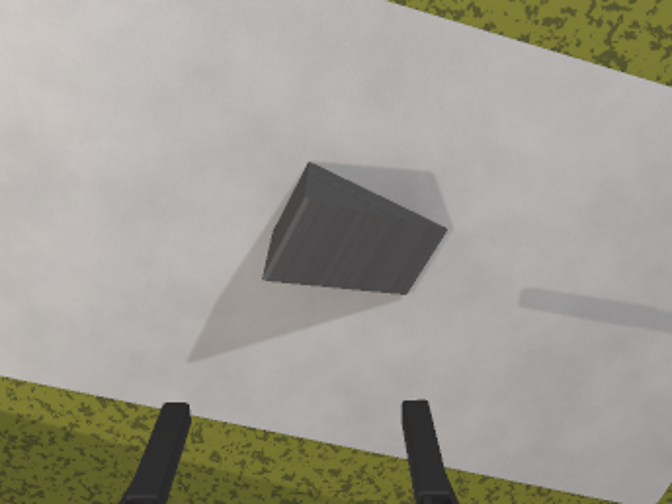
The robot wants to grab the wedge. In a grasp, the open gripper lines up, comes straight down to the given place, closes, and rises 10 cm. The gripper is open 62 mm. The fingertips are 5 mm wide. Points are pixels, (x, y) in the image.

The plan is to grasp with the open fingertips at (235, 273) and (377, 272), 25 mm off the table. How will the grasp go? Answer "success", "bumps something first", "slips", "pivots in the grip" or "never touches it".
slips
